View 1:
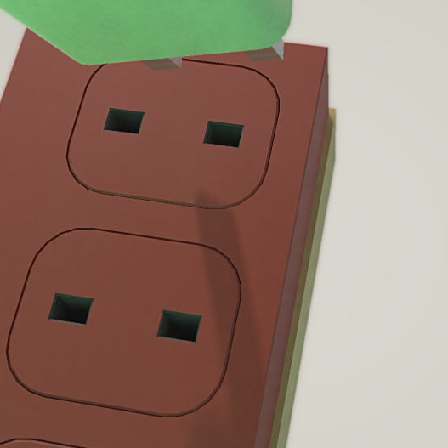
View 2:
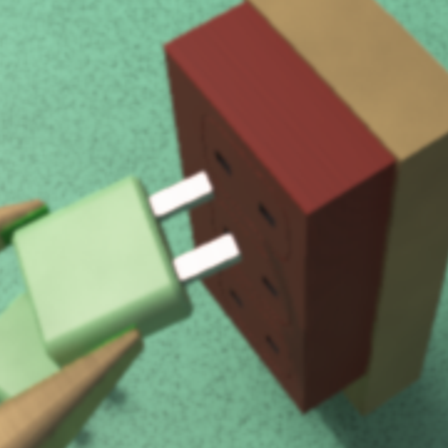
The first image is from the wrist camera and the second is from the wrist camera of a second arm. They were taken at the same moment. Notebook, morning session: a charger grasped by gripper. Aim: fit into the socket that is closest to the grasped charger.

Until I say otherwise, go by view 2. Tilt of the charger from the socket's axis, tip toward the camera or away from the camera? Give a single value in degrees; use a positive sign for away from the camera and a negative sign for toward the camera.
-18
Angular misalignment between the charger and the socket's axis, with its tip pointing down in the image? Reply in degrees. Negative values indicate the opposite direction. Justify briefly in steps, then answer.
Tip at (224, 214)
50 mm back along its center line: (58, 292)
If it were straight, that would be at (65, 311)
The difference has a component of 19.3 px up in the image
At about 3.75 px/mm, that's 19.3 / 3.75 = 5.1 mm
Its back end leans asin(5.1 / 50) = 6° that way, so its tip points down in the image
Answer: 6
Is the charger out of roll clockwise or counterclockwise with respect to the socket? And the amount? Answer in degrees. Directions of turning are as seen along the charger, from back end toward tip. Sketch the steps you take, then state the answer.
Across its tip, its midline runs from (207, 175) to (241, 255)
Matched to the socket, that would run from (206, 173) to (242, 257)
So it's rolled about 5° counterclockwise
Answer: 5° counterclockwise
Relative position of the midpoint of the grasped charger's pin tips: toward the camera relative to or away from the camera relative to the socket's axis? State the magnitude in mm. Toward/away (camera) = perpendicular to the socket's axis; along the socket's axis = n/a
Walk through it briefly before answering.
View 2: tip at (224, 214), socket at (244, 188)
View 1: tip at (218, 57), socket at (173, 127)
Let g be the gap along the axis, d the offset away from view 2's camera, and s the offset downward in view 2
s ≈ 3.2 mm
In view 2 it looks 8.4 mm out along the axis: 0.96 g + 0.28 d = 8.4
In view 1 it looks 13.4 mm across the axis (right is positive): -0.87 d + 0.5 s = 13.4
Solving: g = 12.7 mm, d = -13.6 mm
Answer: 13.6 mm toward
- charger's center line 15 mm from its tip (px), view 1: (185, 24)
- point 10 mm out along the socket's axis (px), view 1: (164, 103)
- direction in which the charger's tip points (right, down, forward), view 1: [0.31, 0.17, 0.94]
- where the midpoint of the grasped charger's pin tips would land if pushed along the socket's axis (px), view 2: (262, 191)
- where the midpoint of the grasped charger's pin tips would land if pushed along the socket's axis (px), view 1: (226, 91)
